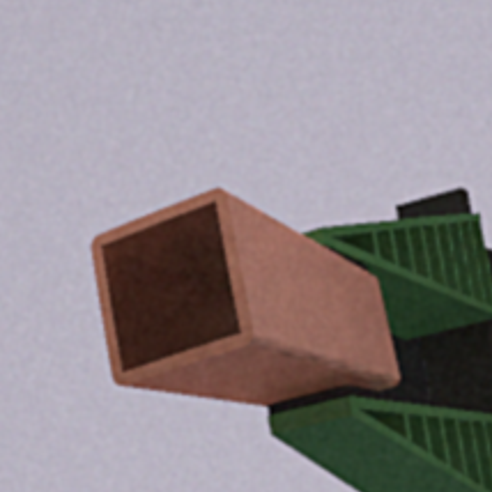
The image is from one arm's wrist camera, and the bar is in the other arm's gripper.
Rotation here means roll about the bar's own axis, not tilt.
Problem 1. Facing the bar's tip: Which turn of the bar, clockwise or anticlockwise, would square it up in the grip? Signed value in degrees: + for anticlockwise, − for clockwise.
-3
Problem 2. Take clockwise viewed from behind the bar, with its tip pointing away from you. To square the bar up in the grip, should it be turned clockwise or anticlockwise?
Anticlockwise
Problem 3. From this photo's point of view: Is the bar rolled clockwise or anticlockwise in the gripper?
Anticlockwise
